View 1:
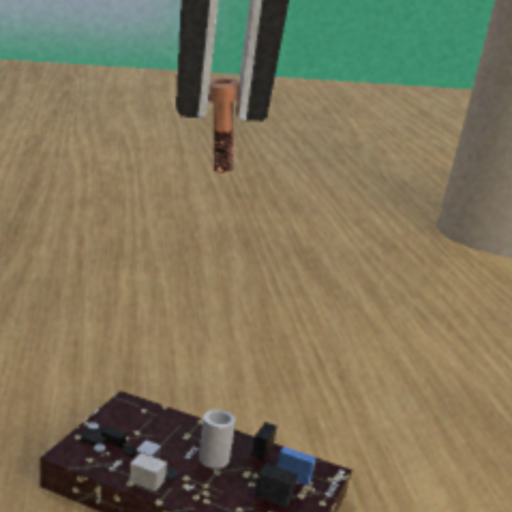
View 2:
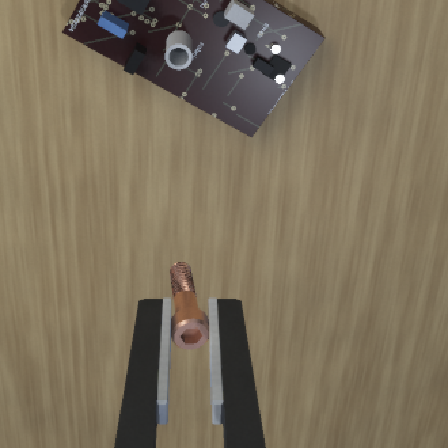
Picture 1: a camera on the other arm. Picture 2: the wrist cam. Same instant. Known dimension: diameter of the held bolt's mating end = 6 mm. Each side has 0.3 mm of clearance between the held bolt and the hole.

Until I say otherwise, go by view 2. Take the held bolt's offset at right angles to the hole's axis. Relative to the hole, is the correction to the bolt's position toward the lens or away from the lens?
Toward the lens
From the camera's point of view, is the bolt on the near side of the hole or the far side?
The far side.
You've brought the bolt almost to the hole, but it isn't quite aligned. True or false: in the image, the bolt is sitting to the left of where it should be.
False
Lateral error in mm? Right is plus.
2.4 mm
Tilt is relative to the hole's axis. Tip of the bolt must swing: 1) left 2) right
2
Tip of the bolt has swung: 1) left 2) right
1
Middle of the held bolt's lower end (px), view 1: (223, 170)
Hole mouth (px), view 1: (219, 418)
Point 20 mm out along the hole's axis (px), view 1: (227, 357)
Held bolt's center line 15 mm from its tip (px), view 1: (223, 115)
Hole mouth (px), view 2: (178, 56)
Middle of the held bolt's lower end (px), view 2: (180, 270)
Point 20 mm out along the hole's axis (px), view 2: (177, 79)
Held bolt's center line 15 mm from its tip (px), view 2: (186, 309)
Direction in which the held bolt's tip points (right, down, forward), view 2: [-0.12, -0.37, 0.92]
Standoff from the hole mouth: 60.7 mm
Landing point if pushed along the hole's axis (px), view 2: (182, 157)
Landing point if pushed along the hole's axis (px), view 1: (201, 354)
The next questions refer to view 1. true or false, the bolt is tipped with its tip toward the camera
false
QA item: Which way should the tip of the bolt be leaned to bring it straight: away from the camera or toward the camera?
The tip should be leaned 3° toward the camera.
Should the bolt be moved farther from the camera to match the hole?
No
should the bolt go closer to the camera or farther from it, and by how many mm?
closer to the camera, 37.8 mm
